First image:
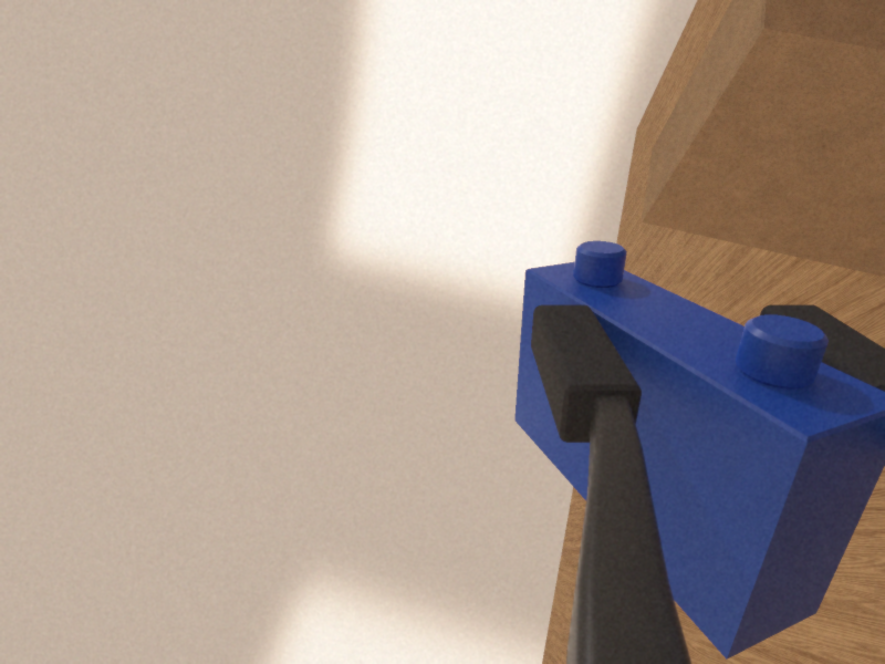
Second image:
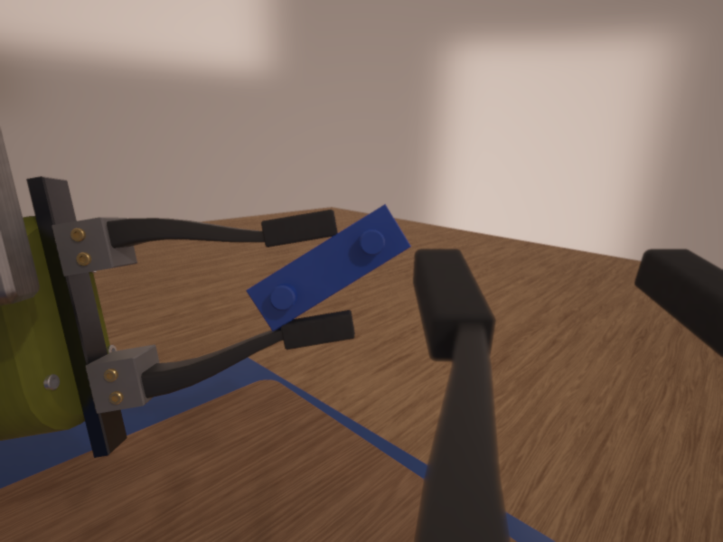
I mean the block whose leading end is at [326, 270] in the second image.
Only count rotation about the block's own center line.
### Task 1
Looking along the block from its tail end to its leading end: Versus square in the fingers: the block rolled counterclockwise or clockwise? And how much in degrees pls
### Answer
22.2° clockwise

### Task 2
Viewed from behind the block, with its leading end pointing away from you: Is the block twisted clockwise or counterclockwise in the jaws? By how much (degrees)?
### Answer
22.2° clockwise

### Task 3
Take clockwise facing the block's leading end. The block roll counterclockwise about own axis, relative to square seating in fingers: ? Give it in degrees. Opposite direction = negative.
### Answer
22.2
